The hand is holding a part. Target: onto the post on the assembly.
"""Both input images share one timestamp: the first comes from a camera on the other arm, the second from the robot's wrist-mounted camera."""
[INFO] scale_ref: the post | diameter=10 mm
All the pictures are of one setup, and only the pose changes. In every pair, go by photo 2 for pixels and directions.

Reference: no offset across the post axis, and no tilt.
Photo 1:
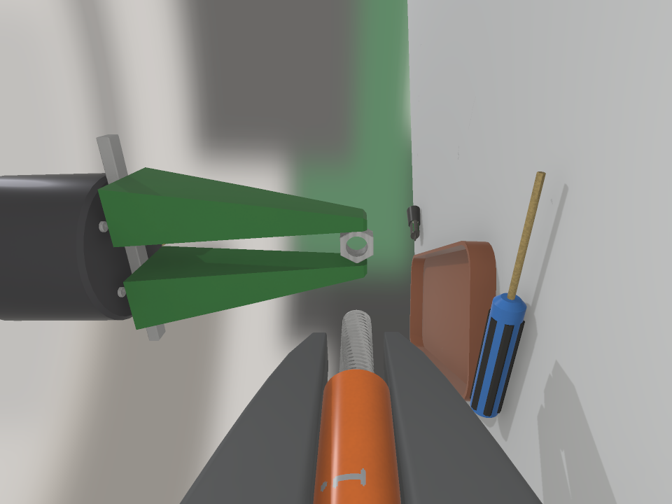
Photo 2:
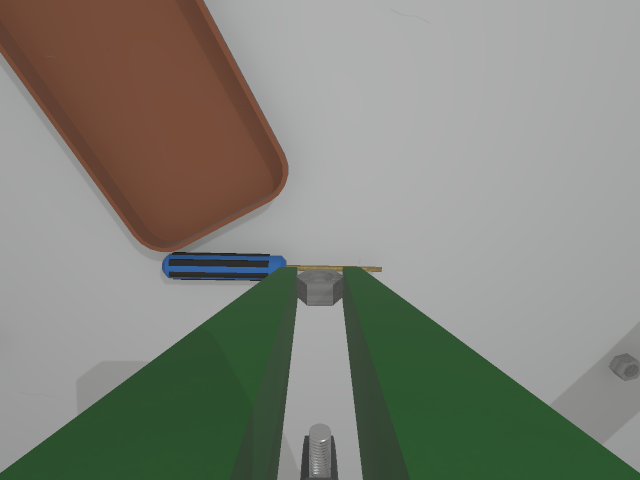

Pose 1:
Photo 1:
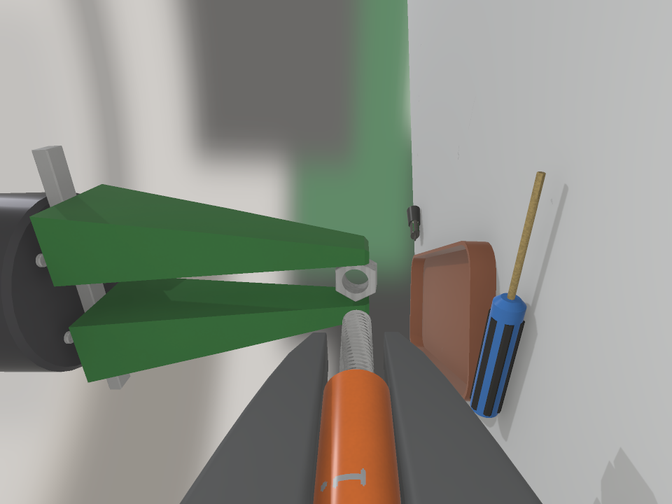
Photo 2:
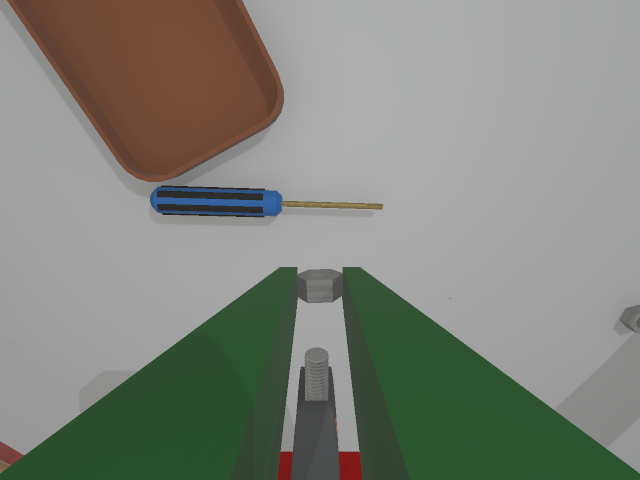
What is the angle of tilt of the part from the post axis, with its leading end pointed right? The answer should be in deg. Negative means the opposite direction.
+2
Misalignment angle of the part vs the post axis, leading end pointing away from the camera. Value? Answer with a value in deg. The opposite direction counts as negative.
-7
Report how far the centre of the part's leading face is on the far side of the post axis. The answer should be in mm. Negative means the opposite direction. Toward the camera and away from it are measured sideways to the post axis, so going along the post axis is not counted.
-1
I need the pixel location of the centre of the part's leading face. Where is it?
(320, 295)
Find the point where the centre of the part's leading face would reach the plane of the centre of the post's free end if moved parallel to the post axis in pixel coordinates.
(320, 354)
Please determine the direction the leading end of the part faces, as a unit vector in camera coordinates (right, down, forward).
[0.04, 0.99, 0.16]
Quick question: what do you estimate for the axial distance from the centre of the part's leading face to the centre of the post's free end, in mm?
26 mm

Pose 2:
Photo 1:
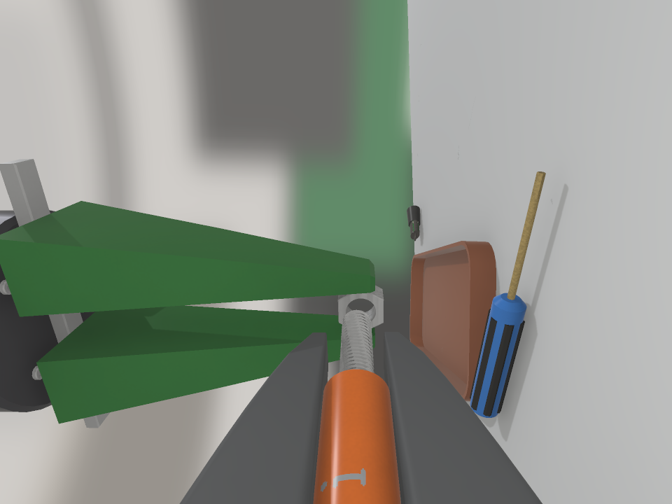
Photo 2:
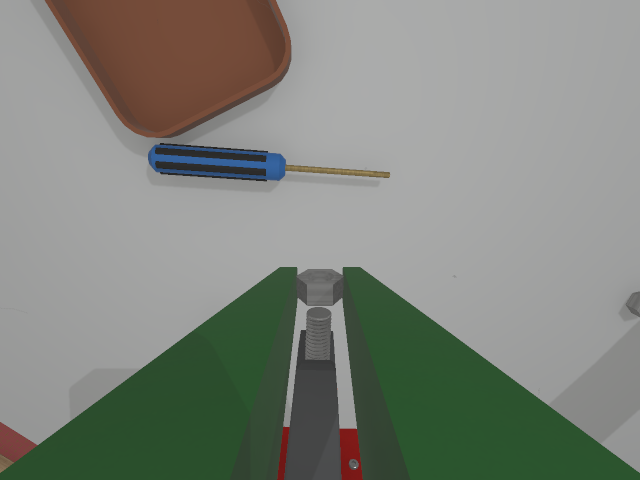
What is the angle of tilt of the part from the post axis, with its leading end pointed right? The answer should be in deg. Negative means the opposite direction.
+2
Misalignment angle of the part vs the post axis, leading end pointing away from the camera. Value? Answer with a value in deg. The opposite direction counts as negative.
0
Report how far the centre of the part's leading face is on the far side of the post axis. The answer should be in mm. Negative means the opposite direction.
+1
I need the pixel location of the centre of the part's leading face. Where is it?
(319, 296)
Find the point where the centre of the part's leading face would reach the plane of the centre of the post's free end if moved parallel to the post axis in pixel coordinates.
(319, 310)
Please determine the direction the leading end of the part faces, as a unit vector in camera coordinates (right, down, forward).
[0.00, 0.96, 0.27]
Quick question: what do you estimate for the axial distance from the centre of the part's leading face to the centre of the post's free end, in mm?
6 mm

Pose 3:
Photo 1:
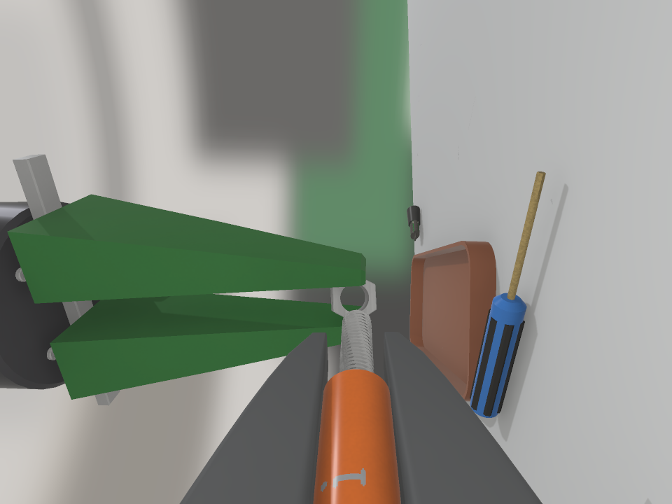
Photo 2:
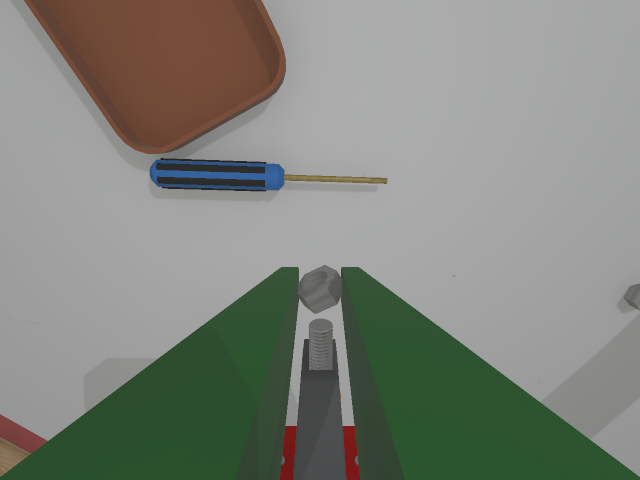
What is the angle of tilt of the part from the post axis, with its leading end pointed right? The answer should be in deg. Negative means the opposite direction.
+28
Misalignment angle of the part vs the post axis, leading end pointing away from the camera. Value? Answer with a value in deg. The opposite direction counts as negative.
+10
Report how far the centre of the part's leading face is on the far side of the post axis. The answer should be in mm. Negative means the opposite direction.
-1
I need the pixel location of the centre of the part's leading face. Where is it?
(325, 296)
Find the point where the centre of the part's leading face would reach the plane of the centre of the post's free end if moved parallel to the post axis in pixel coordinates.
(325, 325)
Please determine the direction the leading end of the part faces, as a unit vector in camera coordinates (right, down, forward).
[0.47, 0.78, 0.41]
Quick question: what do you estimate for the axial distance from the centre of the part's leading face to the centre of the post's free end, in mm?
13 mm

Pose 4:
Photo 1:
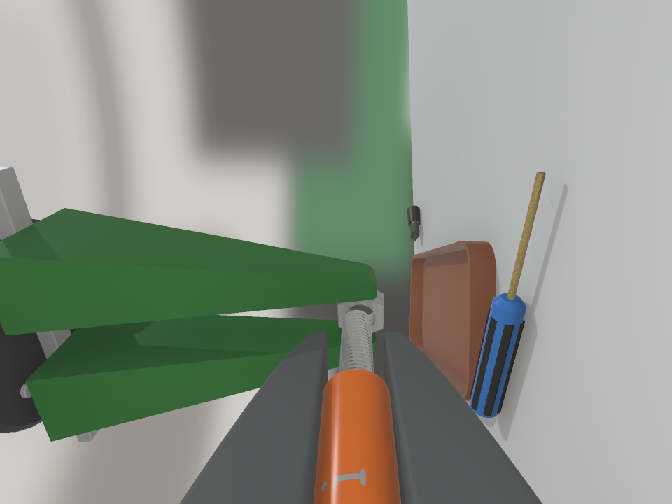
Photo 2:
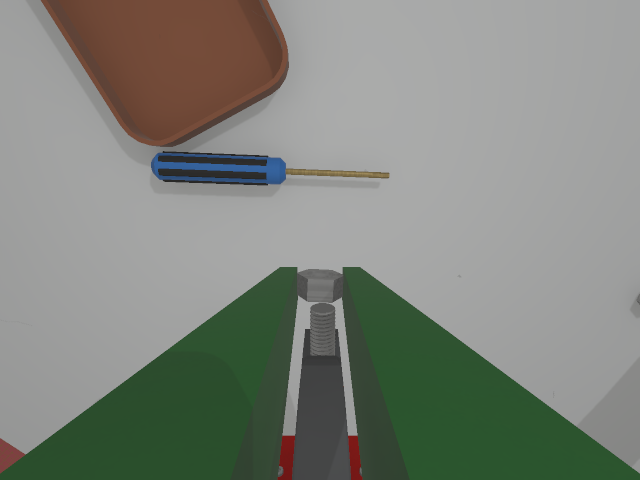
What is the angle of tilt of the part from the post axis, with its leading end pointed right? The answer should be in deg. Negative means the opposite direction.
-3
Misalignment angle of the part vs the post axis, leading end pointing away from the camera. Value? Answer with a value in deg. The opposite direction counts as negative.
-5
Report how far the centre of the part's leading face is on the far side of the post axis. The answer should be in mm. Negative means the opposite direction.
+1
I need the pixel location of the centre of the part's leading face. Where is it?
(319, 295)
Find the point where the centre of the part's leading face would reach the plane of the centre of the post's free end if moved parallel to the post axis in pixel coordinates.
(319, 306)
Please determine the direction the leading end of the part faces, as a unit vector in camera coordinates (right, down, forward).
[-0.05, 0.99, 0.14]
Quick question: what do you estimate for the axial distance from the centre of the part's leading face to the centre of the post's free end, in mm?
4 mm
